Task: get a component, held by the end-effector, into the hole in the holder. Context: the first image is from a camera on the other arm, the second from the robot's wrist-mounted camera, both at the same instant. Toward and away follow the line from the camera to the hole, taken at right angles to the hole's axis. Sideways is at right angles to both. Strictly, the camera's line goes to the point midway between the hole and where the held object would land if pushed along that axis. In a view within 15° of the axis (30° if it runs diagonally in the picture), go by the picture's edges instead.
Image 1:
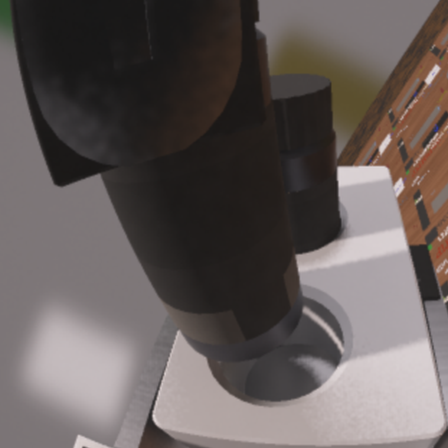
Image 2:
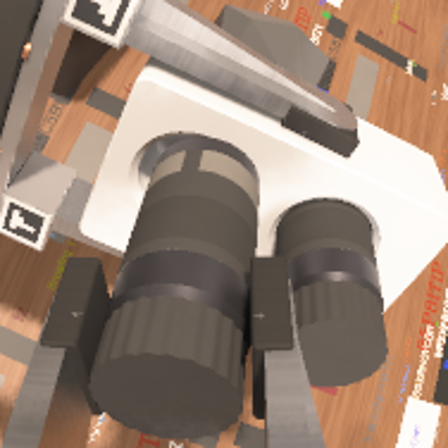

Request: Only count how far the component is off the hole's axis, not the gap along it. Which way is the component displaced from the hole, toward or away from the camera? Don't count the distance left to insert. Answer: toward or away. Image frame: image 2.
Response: toward

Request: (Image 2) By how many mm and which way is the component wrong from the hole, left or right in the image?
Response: 4.4 mm right
